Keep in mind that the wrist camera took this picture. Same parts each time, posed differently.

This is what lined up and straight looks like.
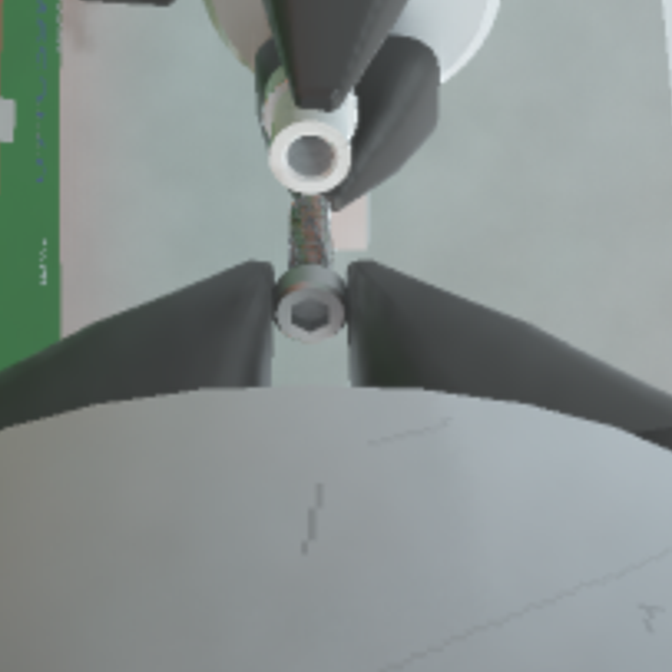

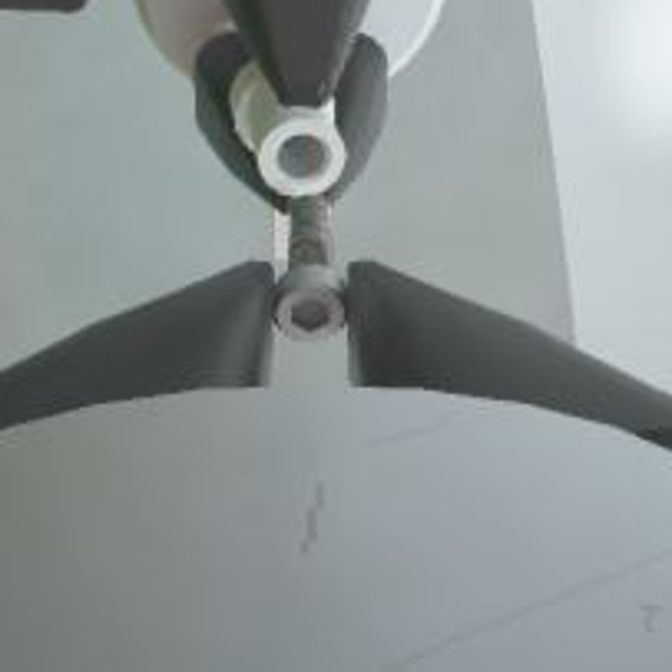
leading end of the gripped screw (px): [310, 210]
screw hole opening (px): [302, 158]
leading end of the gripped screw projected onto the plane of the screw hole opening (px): [301, 186]
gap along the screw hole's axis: 7 mm

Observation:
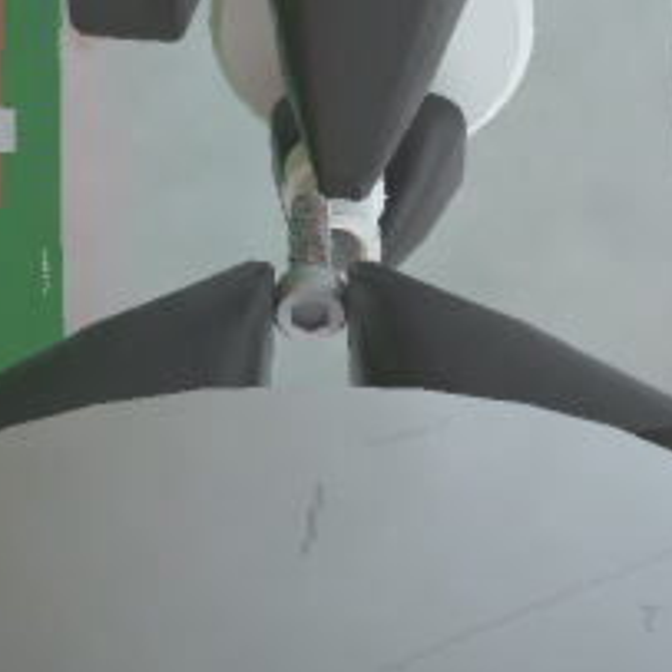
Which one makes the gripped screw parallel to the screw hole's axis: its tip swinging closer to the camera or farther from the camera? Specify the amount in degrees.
0 degrees
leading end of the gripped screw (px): [310, 208]
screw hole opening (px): [336, 252]
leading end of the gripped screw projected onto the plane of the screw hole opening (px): [310, 200]
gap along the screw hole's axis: 2 mm

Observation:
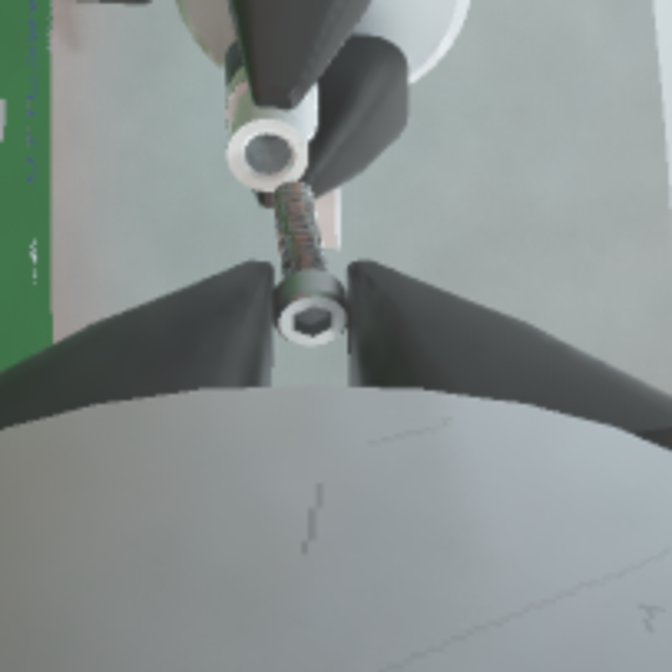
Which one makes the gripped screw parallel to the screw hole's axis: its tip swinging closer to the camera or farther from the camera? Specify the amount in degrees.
6 degrees farther
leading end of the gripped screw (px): [292, 196]
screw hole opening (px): [267, 155]
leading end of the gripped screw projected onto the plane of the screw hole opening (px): [294, 141]
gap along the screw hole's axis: 18 mm

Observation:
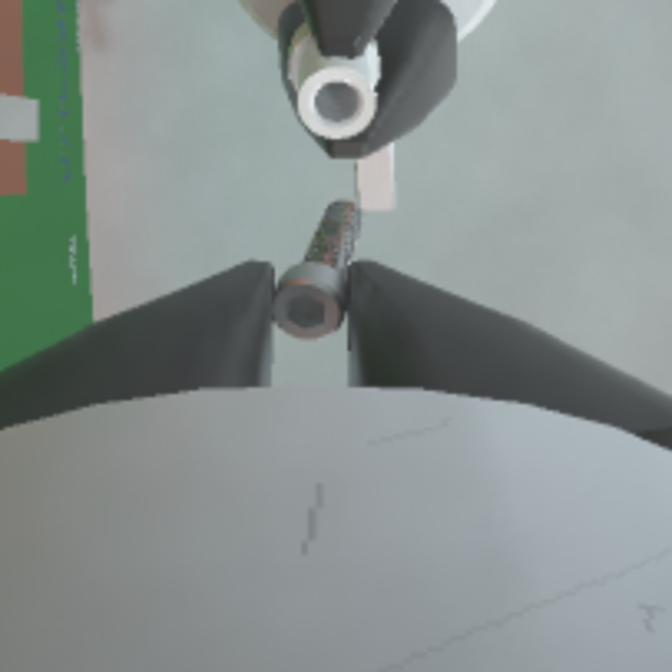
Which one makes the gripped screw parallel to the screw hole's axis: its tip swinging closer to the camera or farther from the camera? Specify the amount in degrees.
3 degrees closer
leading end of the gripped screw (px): [344, 216]
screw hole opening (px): [336, 103]
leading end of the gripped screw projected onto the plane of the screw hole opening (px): [339, 139]
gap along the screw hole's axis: 25 mm
